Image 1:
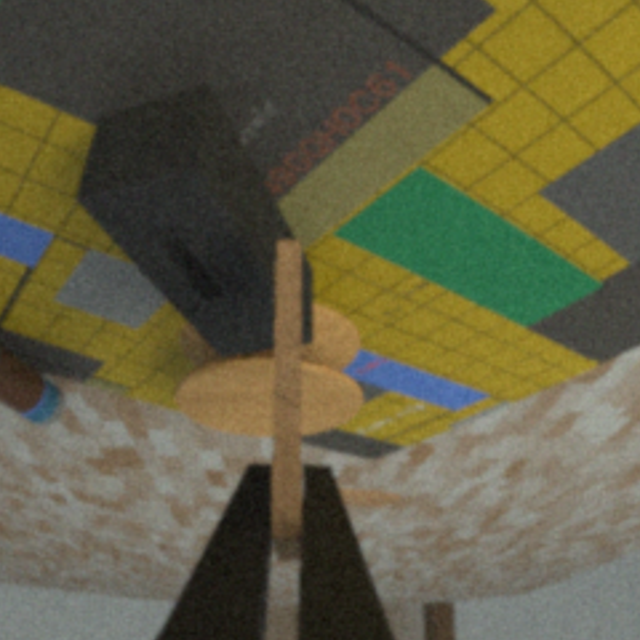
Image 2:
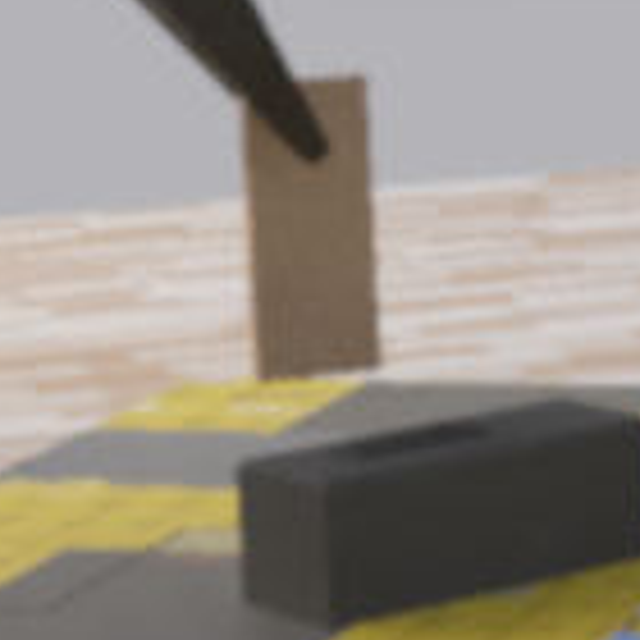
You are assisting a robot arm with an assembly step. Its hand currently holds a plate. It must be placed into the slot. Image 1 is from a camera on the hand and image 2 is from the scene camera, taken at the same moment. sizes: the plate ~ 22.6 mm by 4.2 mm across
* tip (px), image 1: [290, 275]
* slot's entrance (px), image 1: [193, 272]
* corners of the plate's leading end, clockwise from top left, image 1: [277, 240], [300, 239], [301, 305], [281, 305]
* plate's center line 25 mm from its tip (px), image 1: [289, 393]
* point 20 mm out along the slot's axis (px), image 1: [184, 354]
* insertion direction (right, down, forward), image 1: [0.00, -0.83, 0.55]
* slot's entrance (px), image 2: [409, 434]
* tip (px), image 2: [317, 375]
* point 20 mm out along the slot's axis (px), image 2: [403, 319]
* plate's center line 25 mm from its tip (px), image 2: [310, 235]
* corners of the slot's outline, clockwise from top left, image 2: [344, 442], [455, 421], [472, 425], [361, 447]
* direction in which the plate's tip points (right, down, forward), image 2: [0.05, 1.00, 0.04]
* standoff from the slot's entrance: 7.7 mm
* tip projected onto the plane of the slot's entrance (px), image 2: [319, 418]
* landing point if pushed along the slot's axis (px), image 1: [290, 243]
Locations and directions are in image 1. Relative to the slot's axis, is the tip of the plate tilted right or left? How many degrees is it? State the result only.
0.0°
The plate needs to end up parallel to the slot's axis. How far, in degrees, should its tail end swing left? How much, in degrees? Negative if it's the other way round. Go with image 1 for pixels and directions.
0.0
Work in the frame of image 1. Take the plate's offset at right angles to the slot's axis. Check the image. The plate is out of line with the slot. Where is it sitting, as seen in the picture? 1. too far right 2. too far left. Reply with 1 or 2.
1
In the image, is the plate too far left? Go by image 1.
No
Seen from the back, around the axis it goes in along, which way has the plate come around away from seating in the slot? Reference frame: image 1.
Clockwise
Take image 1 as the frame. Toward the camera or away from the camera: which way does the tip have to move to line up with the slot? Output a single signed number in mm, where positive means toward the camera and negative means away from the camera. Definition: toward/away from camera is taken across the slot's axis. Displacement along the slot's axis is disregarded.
-12.5
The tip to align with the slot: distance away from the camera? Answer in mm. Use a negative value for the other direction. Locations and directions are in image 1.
12.5
